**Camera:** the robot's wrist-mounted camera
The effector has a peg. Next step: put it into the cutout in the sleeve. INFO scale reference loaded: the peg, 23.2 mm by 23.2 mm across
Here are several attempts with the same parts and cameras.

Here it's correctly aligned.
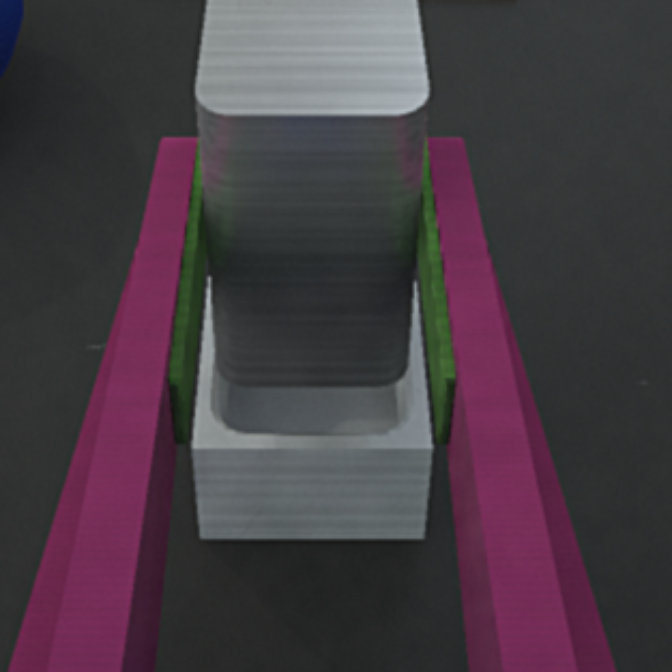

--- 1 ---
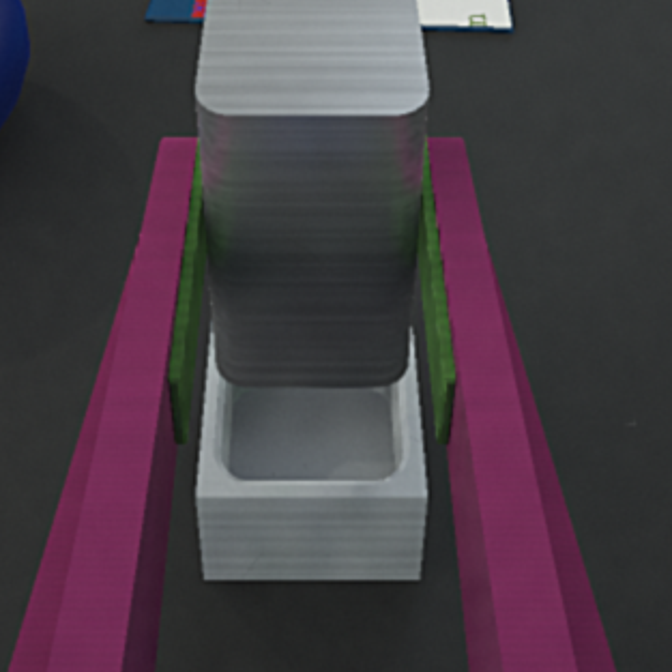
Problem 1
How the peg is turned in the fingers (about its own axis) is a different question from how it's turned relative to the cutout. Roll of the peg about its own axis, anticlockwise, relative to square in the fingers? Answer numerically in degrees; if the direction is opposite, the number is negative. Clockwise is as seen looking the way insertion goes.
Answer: 0
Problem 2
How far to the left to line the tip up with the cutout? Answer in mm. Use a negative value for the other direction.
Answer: 0
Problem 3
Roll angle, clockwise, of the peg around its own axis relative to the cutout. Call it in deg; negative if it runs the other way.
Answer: 0
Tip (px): (312, 305)
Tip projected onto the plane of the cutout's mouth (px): (312, 393)
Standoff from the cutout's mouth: 18 mm

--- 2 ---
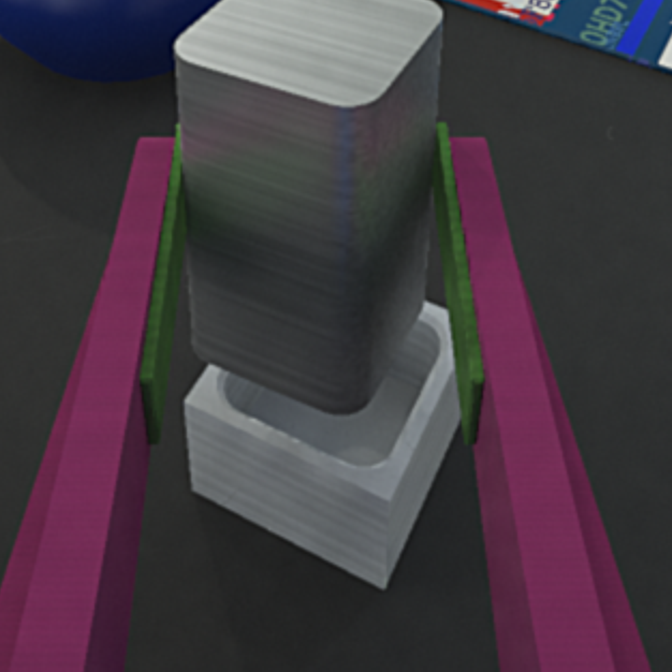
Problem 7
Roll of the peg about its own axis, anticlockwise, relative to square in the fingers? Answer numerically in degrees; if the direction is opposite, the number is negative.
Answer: -27
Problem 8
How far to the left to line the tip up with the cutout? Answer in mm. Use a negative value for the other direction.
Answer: -3
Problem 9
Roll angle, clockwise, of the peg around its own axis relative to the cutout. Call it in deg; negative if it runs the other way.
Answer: 0
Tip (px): (311, 319)
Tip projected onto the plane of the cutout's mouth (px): (311, 380)
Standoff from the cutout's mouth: 12 mm
